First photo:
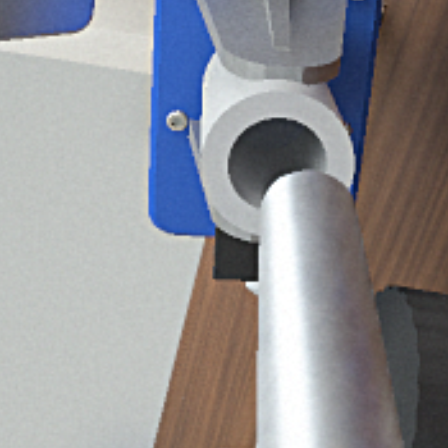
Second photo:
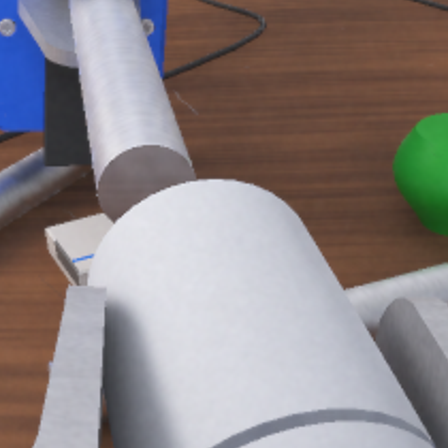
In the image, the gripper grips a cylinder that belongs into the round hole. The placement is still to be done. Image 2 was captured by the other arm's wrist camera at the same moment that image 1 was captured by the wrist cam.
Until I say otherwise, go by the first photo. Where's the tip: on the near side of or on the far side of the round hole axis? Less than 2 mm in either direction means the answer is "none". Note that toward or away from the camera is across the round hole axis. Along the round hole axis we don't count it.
none

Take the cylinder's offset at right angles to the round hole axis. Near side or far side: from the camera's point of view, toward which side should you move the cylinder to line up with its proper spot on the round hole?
Far side

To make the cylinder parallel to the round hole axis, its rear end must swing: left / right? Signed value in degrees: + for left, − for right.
-3

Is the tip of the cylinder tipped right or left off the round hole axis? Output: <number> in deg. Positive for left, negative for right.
-3
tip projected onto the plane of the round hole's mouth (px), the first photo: [294, 156]
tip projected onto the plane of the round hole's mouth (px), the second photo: [185, 304]
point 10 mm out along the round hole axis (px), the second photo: [186, 239]
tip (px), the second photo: [147, 189]
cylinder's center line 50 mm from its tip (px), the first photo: [325, 399]
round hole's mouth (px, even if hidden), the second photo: [203, 284]
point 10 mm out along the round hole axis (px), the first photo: [281, 184]
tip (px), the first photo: [308, 216]
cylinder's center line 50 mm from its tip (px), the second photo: [114, 59]

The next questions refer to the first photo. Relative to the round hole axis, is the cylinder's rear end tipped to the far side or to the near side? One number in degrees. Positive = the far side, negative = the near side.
1
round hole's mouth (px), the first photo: [277, 165]

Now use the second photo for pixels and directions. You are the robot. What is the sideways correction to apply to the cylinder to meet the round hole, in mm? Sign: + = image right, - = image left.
+2.6 mm

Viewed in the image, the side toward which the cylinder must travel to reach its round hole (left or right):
Right
